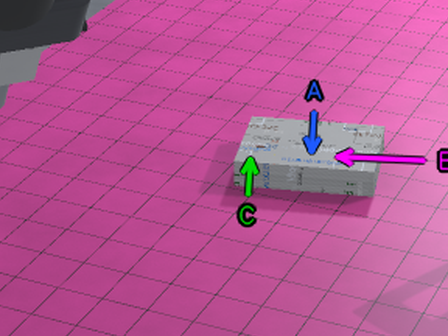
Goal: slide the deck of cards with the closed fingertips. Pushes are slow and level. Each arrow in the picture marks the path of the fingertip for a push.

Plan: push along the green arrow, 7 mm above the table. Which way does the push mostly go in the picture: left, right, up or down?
up

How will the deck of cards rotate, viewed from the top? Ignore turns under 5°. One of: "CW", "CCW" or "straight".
CW
